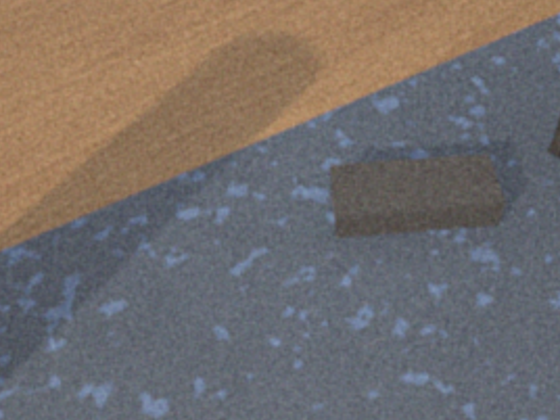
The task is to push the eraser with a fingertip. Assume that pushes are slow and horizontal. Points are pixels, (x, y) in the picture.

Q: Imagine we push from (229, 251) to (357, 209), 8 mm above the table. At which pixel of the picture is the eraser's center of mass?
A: (414, 195)

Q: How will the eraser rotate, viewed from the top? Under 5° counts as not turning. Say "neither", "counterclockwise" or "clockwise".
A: neither
